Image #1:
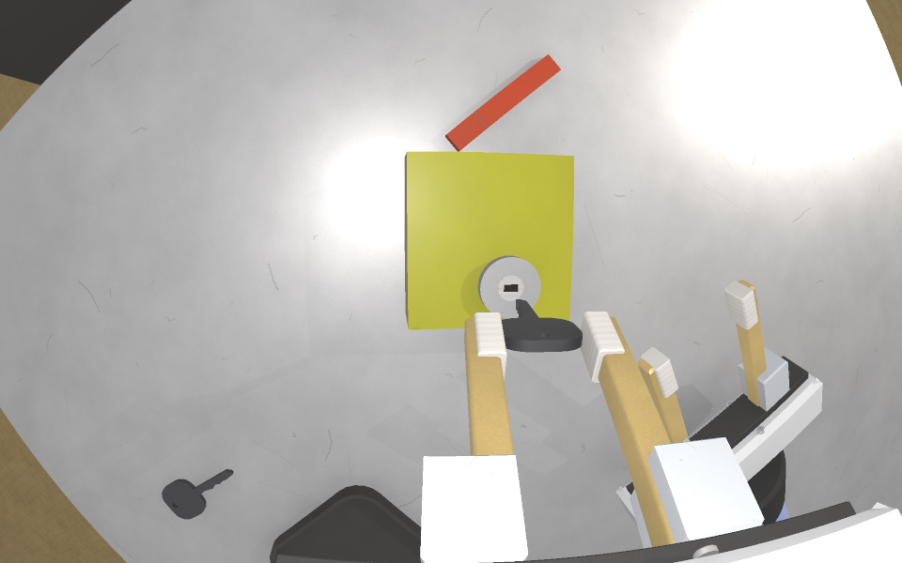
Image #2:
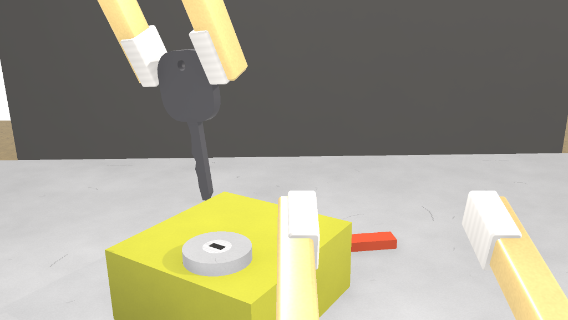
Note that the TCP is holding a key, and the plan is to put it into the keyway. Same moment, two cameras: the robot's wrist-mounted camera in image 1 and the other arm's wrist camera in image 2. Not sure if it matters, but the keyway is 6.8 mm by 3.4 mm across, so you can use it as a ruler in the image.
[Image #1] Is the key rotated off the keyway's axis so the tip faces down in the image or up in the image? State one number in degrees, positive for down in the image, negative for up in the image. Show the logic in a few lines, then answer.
Tip at [517, 302]
50 mm back along its center line: [541, 337]
If it were straight, that would be at [557, 334]
The difference has a component of 2.7 px down in the image
At about 2.99 px/mm, that's 2.7 / 2.99 = 0.9 mm
Its rear end leans asin(0.9 / 50) = 1° that way, so its tip points up in the image
Answer: -1
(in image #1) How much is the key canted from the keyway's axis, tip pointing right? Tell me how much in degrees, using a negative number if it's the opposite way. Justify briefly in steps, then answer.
Tip at [517, 302]
50 mm back along its center line: [541, 337]
If it were straight, that would be at [557, 334]
The difference has a component of 16.0 px left
At about 2.93 px/mm, that's 16.0 / 2.93 = 5.5 mm
Its rear end leans asin(5.5 / 50) = 6° that way, so its tip points right
Answer: 6
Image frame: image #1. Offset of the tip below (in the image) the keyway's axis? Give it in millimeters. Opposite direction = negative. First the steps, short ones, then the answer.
Tip at [517, 302], keyway at [511, 288]
Gap along the axis ≈ 21.4 mm
Pushed straight in, it lands at [505, 292]
Its miss has a component of 4.6 px down in the image
Scale that way ≈ 2.14 px/mm
Offset = 4.6 / 2.14 = 2.1 mm
Answer: 2.1
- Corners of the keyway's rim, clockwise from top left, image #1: [503, 284], [518, 284], [518, 291], [503, 291]
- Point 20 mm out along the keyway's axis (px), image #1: [522, 296]
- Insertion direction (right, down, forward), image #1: [-0.11, -0.17, 0.98]
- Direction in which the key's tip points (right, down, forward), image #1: [0.00, -0.19, 0.98]
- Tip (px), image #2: [206, 199]
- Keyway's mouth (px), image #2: [217, 246]
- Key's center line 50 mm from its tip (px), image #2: [186, 74]
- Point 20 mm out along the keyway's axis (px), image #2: [214, 201]
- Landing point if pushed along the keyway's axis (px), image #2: [209, 247]
